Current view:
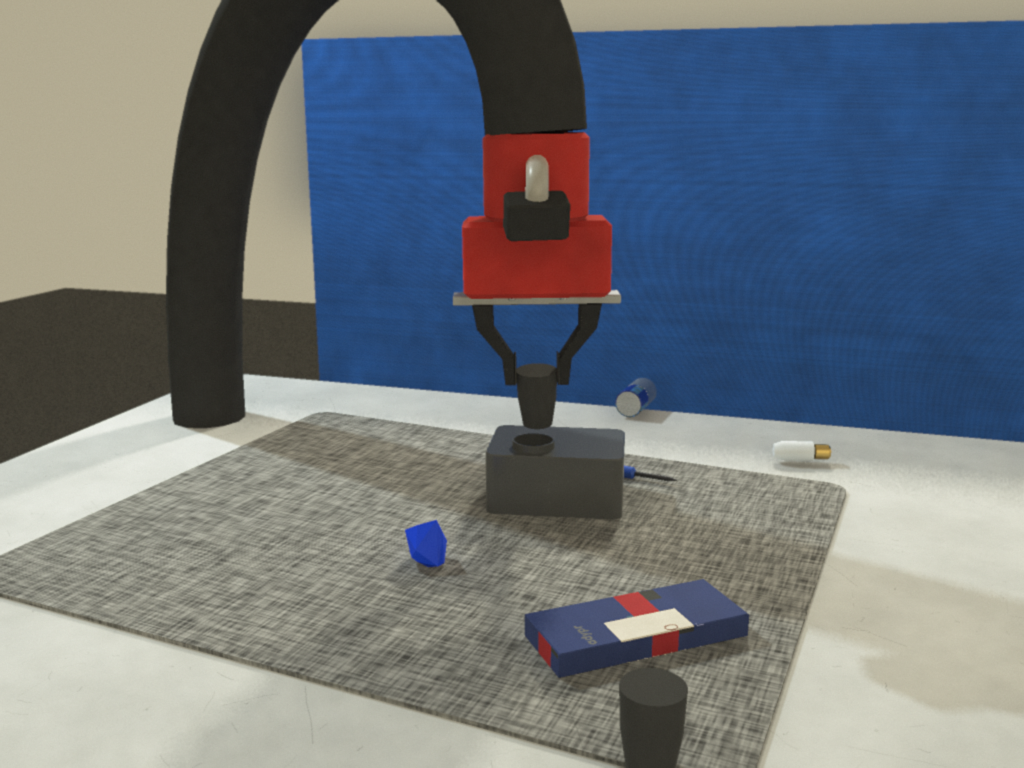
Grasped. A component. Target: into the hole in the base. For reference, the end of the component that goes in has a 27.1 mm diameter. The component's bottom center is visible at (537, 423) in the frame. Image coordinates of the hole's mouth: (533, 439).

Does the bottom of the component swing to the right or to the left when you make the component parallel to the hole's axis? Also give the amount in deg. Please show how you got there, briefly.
Bottom at (537, 423)
30 mm back along its center line: (536, 383)
If it were straight, that would be at (537, 382)
The difference has a component of 1.1 px to the left
At about 1.43 px/mm, that's 1.1 / 1.43 = 0.8 mm
Its top leans asin(0.8 / 30) = 2° that way, so its bottom points to the right
So: 2° left
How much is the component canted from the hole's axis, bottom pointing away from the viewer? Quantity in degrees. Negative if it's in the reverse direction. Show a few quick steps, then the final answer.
If it were straight, the component would be seen about 72° from end-on
It's seen about 67° from end-on
Its top leans 72 - 67 = 5° toward the viewer, so its bottom points away from the viewer
So: 5
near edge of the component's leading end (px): (537, 429)
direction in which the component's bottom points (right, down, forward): [0.03, 0.94, 0.35]
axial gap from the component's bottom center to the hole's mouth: 11.9 mm
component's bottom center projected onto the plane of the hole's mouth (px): (537, 439)
